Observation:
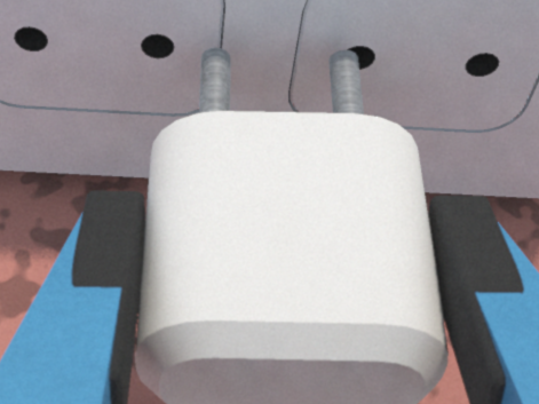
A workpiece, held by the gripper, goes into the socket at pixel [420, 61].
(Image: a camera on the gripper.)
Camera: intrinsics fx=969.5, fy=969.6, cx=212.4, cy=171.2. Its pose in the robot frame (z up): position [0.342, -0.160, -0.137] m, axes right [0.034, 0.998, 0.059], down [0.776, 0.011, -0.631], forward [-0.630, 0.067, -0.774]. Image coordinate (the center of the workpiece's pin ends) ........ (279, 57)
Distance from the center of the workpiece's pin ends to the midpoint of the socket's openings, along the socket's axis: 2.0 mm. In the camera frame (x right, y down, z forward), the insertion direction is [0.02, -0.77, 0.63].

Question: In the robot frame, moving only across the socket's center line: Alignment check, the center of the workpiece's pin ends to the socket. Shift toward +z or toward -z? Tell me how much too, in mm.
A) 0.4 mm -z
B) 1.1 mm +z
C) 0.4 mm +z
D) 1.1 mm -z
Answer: D
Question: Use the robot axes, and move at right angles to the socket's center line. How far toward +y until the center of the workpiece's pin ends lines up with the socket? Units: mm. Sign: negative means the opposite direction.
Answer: 21.7
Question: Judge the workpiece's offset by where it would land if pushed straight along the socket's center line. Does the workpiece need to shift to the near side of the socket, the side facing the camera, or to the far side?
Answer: far
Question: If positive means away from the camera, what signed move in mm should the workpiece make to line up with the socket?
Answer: +6.2 mm
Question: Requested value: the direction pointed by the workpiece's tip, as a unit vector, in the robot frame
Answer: [-1.00, 0.05, 0.00]
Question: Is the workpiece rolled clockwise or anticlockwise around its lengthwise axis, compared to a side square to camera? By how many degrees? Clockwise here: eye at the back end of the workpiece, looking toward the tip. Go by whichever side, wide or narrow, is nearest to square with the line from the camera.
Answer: Clockwise, 5°
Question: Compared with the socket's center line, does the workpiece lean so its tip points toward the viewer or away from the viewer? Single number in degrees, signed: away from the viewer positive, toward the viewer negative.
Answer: 0
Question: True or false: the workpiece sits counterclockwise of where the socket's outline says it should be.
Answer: True.
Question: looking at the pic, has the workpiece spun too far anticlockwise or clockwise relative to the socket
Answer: anticlockwise
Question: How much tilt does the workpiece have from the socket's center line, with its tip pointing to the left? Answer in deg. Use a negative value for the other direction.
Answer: 0
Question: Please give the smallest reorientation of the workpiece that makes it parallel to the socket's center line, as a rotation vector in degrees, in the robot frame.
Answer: [0, 0, 0]
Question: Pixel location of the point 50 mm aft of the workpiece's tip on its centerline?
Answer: (289, 356)
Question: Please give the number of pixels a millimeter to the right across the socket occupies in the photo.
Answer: 6.7
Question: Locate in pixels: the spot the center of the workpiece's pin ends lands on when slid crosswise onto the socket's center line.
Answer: (421, 70)
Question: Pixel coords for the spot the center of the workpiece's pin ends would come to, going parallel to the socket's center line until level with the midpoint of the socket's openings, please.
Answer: (279, 48)
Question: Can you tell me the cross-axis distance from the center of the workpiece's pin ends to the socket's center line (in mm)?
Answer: 21.7 mm
